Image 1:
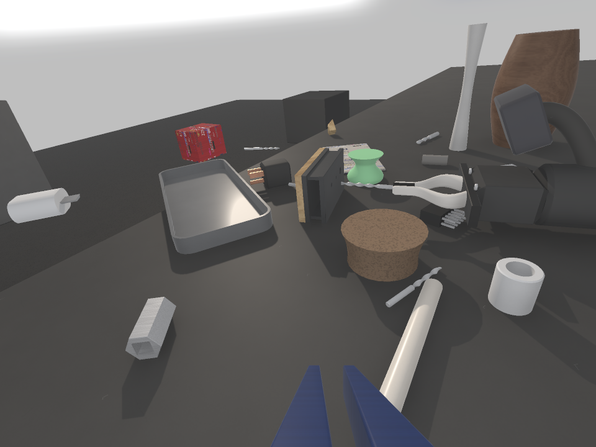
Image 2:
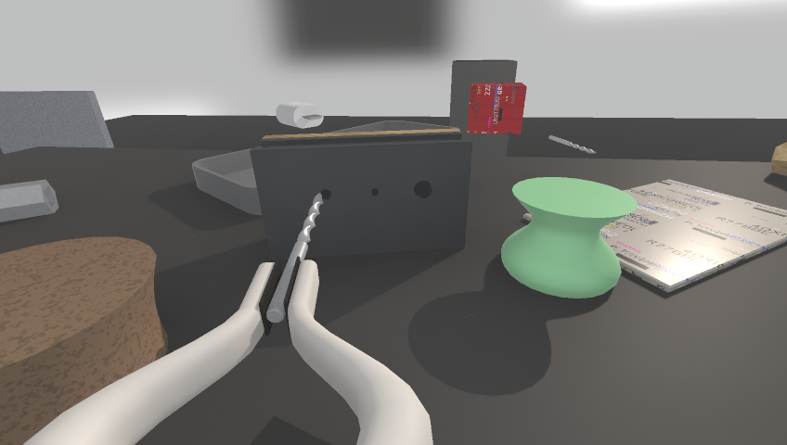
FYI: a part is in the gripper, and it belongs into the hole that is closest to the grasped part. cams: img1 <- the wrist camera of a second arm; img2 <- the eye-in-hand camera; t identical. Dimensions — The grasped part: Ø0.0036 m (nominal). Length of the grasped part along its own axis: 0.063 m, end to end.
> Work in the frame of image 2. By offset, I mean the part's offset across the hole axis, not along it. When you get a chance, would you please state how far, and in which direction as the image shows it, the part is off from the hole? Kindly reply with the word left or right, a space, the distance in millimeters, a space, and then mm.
left 2 mm
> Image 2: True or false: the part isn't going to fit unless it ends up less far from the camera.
False
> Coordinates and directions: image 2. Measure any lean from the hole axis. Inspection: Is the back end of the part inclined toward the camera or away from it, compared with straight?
The back end is inclined 2° away from the camera.
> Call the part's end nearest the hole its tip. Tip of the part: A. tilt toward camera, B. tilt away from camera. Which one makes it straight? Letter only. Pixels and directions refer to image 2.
B
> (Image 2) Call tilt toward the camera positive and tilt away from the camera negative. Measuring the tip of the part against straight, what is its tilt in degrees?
+2°
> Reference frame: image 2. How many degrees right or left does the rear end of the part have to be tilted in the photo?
2° right.
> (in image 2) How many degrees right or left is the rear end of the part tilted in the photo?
2° left.
